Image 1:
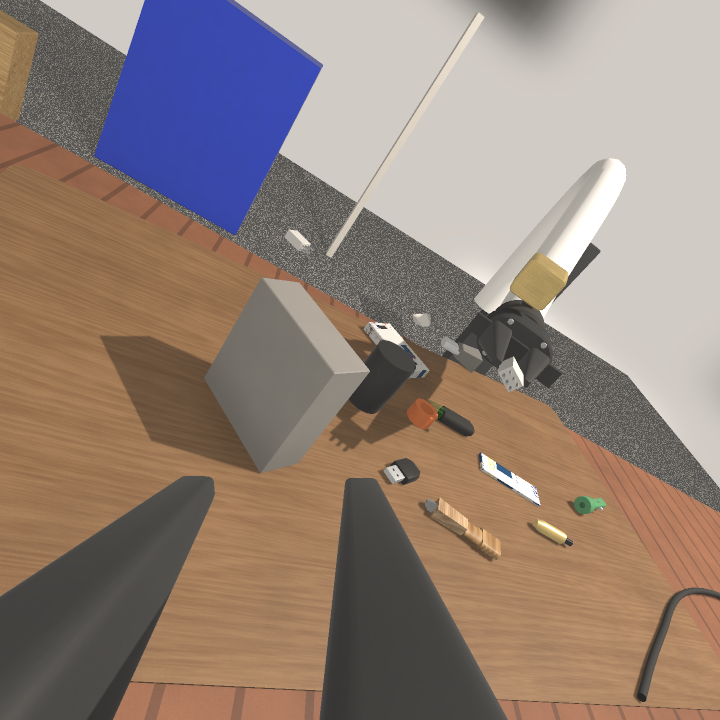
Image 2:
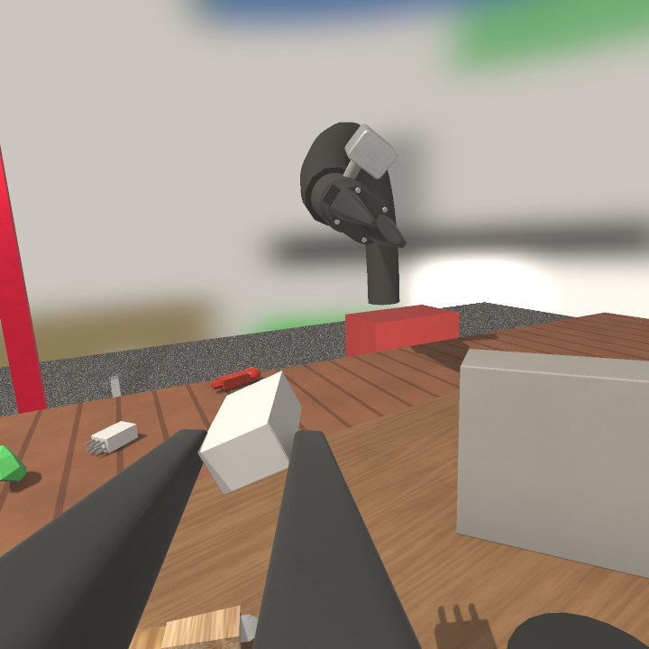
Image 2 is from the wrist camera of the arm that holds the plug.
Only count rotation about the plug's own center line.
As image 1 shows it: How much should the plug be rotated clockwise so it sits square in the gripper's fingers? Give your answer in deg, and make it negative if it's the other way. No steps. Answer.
-26
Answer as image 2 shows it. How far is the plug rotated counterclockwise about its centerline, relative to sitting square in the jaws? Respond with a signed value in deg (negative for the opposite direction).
26
